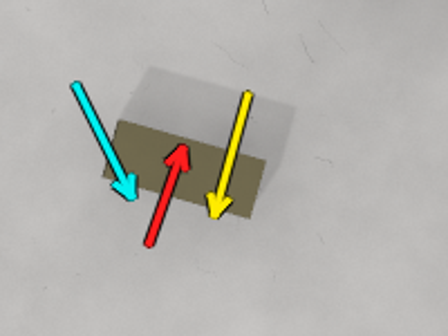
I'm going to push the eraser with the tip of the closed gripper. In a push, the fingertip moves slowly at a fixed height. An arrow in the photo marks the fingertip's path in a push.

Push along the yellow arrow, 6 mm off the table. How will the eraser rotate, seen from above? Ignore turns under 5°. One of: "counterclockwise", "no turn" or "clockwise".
clockwise
